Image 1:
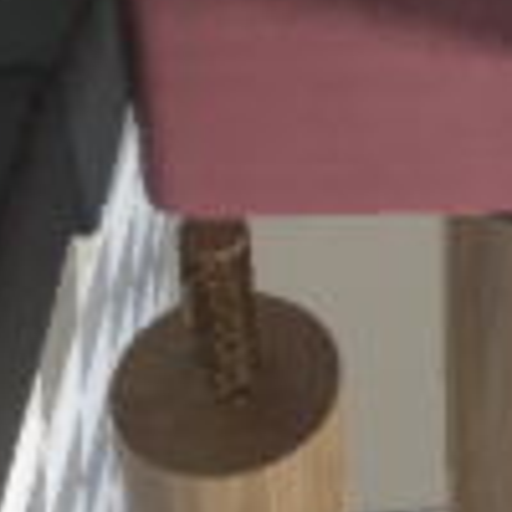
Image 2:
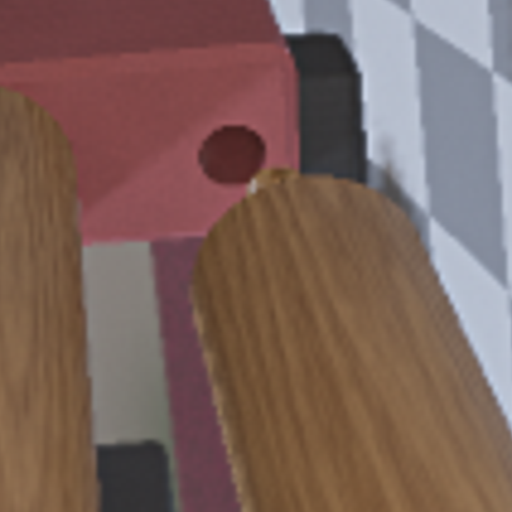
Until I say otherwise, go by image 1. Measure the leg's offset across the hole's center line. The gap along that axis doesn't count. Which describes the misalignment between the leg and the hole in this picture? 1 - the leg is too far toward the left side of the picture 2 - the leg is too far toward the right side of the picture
1

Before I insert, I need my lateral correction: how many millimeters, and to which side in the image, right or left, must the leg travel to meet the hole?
4.0 mm, right

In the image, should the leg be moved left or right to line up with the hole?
Right
